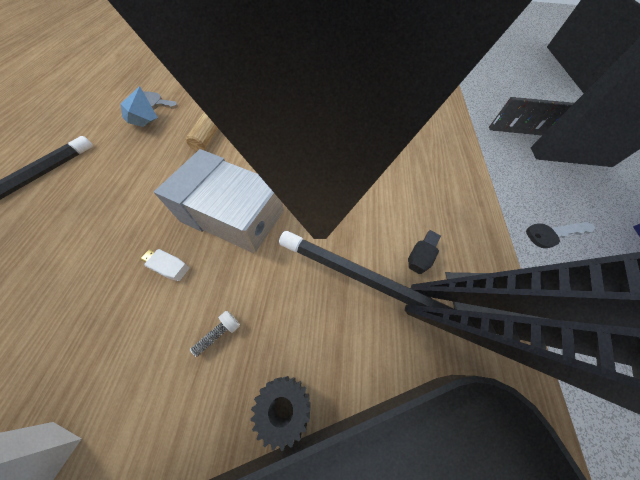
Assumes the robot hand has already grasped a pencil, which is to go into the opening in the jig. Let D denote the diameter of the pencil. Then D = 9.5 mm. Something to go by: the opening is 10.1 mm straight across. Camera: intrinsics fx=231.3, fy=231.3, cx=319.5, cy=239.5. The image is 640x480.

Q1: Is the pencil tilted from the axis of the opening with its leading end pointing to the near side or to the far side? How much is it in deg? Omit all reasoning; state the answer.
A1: Near side, 2°
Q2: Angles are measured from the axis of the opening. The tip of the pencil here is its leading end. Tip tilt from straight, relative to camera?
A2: 2° toward the camera.
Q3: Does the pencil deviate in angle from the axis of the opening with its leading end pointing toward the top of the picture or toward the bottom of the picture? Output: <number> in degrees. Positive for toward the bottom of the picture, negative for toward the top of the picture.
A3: -1
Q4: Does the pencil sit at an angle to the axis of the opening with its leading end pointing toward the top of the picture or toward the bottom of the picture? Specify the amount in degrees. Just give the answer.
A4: Up, 1°
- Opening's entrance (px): [259, 228]
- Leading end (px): [282, 237]
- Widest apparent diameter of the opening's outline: 16 px
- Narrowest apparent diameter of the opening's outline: 7 px
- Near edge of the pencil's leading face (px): [280, 236]
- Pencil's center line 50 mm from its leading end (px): [358, 272]
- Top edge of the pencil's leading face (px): [284, 231]
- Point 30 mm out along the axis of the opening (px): [303, 247]
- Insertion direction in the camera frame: [-0.91, -0.38, 0.18]
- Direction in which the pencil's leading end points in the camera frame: [-0.90, -0.41, 0.14]
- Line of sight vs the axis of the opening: 65°
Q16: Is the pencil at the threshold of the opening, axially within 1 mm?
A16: No
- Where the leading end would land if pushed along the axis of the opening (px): [260, 227]
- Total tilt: 3°
